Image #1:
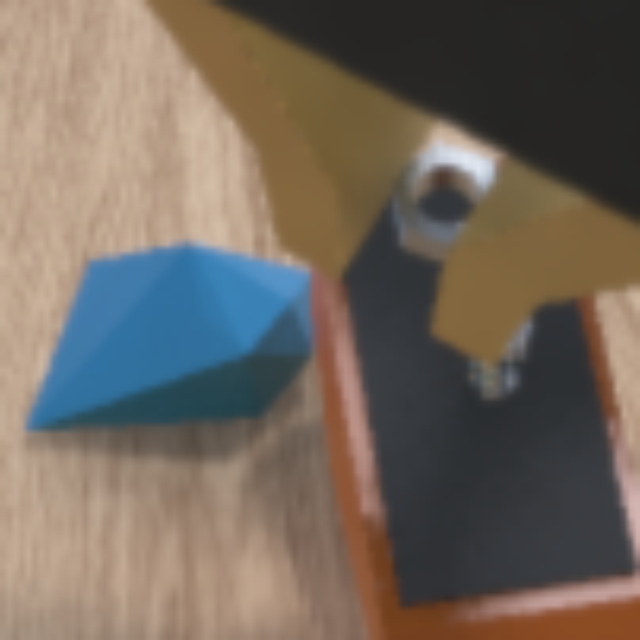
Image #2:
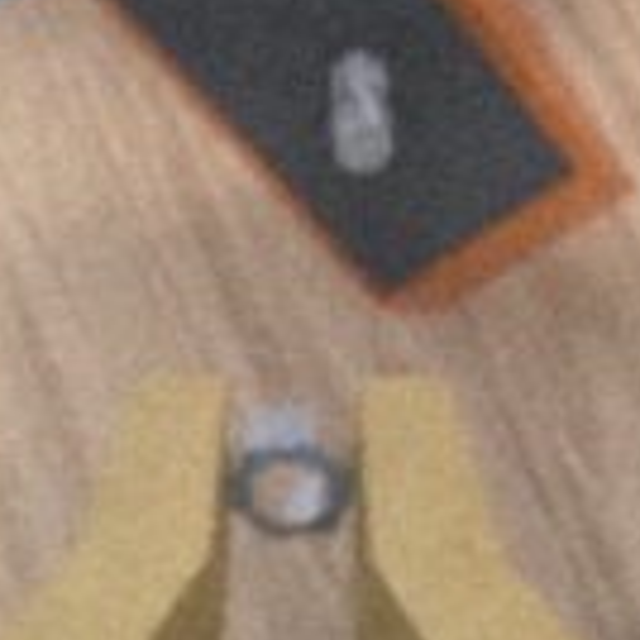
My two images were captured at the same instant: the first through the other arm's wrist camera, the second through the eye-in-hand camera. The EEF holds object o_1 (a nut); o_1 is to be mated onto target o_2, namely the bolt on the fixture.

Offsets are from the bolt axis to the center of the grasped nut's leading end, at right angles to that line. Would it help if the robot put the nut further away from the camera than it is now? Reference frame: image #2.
No
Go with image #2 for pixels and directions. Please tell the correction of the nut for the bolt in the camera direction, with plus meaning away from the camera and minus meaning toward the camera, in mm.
-7.6 mm
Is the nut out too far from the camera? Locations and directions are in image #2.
Yes
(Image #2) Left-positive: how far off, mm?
6.8 mm
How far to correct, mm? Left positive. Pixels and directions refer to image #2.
-6.8 mm
